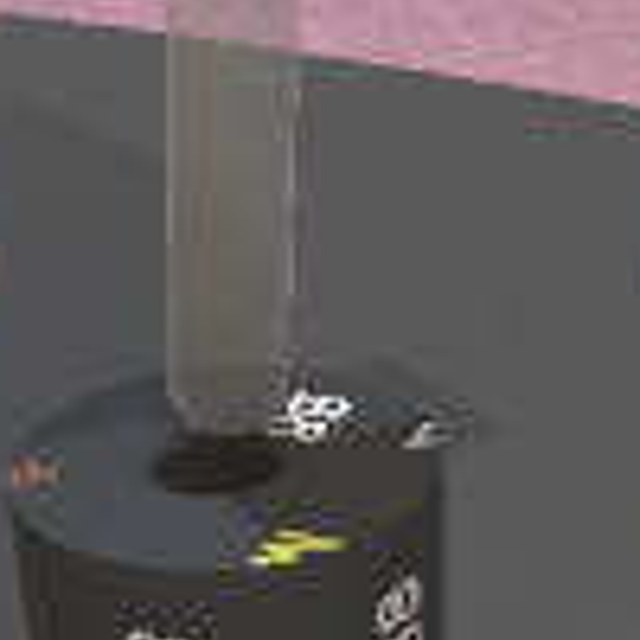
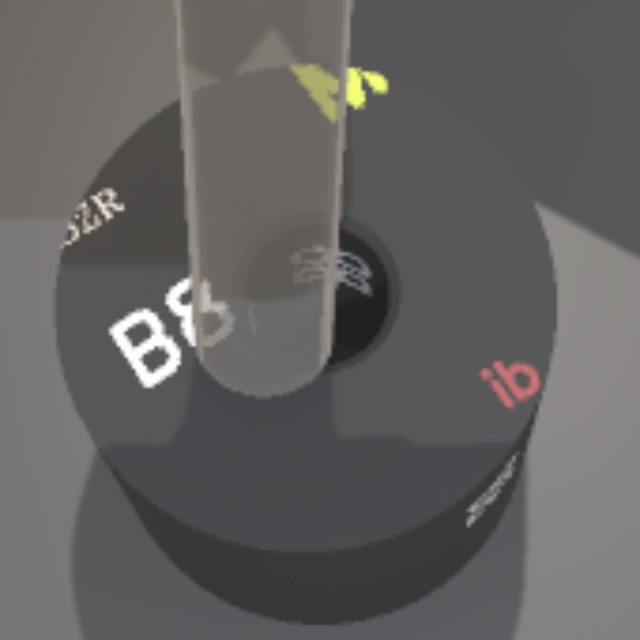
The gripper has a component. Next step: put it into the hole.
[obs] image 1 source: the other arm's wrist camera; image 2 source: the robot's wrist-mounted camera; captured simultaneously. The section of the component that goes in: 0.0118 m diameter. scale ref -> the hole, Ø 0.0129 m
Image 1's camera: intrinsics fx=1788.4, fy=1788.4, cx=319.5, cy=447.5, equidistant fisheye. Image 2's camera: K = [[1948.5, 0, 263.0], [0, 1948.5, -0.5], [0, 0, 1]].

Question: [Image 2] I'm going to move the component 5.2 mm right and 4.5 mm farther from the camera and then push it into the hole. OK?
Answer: Not yet. Tilt the component's upper end 5 deg left and 13 deg closer to the camera, pivoting on its tip. Then make that move, and guide it straight in.

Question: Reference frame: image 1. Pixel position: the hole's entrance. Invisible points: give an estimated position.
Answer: [216, 460]

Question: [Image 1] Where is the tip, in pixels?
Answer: [228, 402]

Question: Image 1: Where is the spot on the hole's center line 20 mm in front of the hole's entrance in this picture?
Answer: [202, 274]

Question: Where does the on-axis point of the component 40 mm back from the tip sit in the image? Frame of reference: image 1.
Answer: [231, 55]

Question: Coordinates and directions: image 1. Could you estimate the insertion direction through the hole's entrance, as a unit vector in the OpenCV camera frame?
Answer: [0.04, 0.89, 0.45]

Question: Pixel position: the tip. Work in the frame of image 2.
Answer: [263, 339]

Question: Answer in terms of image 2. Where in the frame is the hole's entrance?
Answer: [316, 291]

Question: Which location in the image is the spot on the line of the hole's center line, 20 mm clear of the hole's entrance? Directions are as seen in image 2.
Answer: [307, 215]

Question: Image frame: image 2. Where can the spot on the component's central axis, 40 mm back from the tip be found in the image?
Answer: [263, 49]

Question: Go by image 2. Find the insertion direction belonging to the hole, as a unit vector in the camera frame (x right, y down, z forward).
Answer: [0.06, 0.43, 0.90]

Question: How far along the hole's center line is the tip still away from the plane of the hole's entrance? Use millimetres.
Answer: 3.2 mm

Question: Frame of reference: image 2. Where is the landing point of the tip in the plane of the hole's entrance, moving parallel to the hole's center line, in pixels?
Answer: [265, 350]

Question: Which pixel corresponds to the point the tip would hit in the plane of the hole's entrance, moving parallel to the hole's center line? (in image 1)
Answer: [230, 429]

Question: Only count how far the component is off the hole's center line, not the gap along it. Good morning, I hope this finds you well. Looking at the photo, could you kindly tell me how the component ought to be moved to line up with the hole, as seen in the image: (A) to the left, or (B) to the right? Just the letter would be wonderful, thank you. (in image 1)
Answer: A

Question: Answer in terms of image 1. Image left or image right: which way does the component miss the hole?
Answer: Image right
